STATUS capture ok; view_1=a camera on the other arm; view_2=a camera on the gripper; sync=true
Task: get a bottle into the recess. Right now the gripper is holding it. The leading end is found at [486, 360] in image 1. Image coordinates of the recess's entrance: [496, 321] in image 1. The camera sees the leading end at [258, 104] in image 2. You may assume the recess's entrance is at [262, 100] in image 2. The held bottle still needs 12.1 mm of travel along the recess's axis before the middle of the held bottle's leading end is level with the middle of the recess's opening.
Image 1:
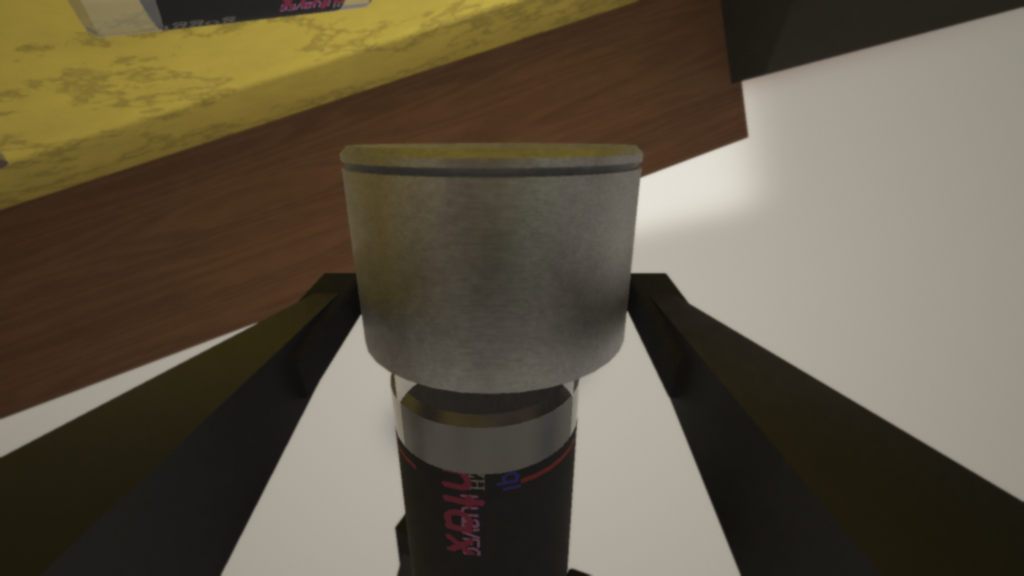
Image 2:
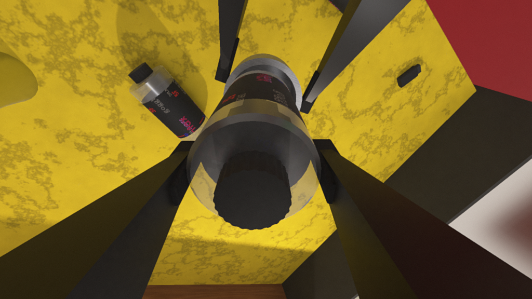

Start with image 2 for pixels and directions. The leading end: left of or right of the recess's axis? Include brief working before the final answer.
Leading end at [258, 104], recess at [262, 100]
Gap along the axis ≈ 12.1 mm
Pushed straight in, it lands at [259, 100]
Its miss has a component of 3.8 px left
Scale that way ≈ 1.22 px/mm
Offset = 3.8 / 1.22 = 3.1 mm
Final answer: Left
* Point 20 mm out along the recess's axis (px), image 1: [497, 387]
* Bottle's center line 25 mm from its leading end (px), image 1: [487, 436]
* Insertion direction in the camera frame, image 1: [0.00, -0.94, -0.34]
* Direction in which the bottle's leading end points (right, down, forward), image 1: [0.00, -0.94, -0.34]
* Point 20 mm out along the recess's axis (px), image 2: [262, 107]
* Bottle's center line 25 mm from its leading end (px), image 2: [258, 115]
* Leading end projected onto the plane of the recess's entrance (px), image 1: [485, 319]
